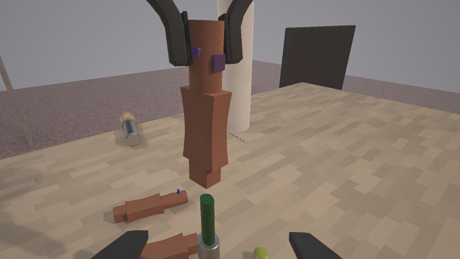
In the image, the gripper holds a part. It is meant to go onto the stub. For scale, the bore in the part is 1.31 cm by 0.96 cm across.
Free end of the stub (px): [207, 198]
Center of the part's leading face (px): [204, 179]
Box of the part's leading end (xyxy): [188, 171, 221, 189]
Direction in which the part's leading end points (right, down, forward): [-0.03, 0.90, 0.44]
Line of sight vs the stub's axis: 50°
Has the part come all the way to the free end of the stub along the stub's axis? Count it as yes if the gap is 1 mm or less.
No
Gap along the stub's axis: 17.9 mm
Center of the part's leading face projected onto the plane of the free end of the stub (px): [205, 201]
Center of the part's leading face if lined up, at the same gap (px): [206, 177]
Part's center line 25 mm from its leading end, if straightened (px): [203, 145]
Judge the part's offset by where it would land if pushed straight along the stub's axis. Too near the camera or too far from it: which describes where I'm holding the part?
Too near the camera.
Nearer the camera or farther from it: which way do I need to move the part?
Farther from it.
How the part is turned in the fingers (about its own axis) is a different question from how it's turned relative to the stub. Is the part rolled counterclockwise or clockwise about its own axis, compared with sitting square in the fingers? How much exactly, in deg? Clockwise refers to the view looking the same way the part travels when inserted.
19° counterclockwise
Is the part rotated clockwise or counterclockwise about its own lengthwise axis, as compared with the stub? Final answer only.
Counterclockwise
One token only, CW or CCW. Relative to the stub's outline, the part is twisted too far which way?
CCW
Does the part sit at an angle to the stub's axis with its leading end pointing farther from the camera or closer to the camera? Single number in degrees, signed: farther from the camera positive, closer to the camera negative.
-1
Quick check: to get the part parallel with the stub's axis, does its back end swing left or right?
Left
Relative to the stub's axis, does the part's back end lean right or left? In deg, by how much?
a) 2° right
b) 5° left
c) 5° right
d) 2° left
a
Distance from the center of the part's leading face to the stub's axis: 3.1 mm
